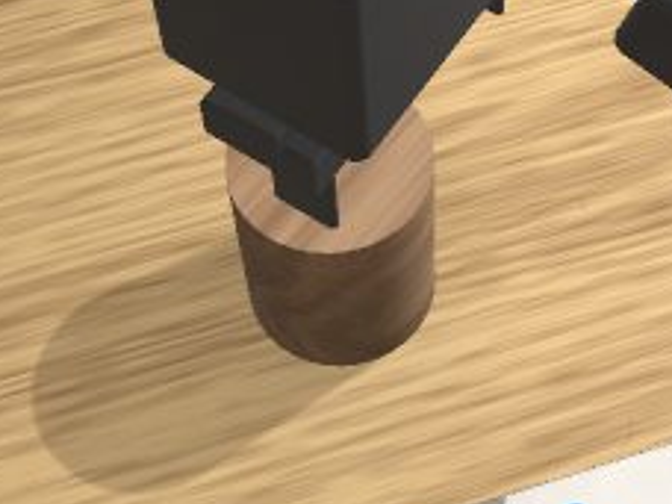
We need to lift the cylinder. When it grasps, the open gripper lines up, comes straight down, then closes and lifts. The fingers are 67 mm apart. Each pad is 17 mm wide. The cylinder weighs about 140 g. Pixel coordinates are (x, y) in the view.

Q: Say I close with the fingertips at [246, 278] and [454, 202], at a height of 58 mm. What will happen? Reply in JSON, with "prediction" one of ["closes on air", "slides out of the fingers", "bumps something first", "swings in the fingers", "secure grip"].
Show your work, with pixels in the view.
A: Way in: clear.
The fingers overlap it by 21 mm from their tips.
Width at the pads: 58 mm
Once gripped, the pads press on it about 15° from head-on.
Weight: about 140 g
Center of mass: [336, 223], 17 mm horizontally from the middle of where it's gripped
The pads can hold that.
Answer: {"prediction": "secure grip"}
